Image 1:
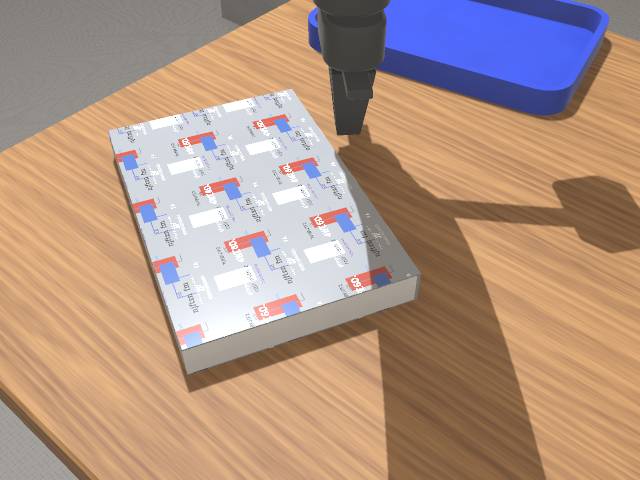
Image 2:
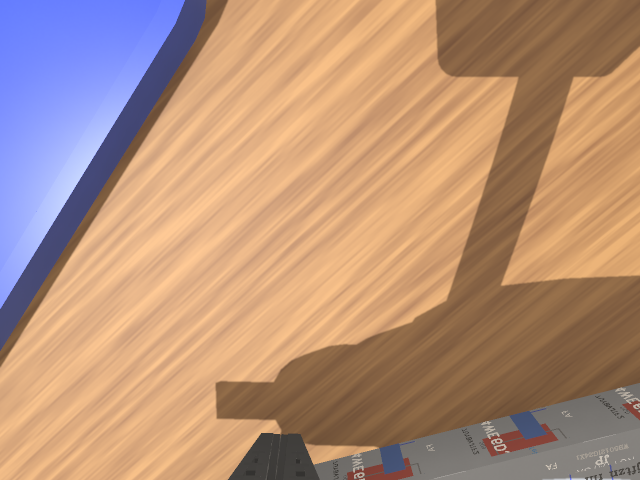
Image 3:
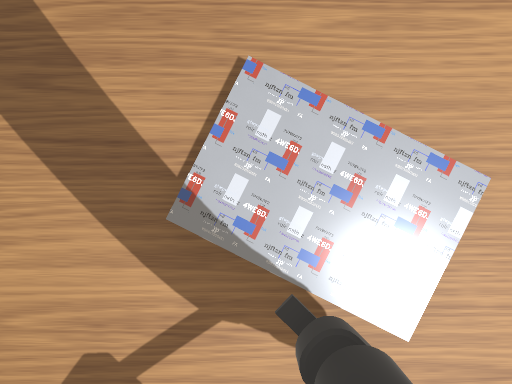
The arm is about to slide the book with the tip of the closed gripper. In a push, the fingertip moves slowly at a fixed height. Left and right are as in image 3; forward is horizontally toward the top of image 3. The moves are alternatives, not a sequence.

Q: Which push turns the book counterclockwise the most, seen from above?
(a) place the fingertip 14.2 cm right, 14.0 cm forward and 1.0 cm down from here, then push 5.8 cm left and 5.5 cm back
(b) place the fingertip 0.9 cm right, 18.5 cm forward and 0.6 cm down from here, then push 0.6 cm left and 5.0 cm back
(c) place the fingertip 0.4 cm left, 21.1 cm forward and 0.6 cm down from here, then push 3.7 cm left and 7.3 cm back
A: (c)
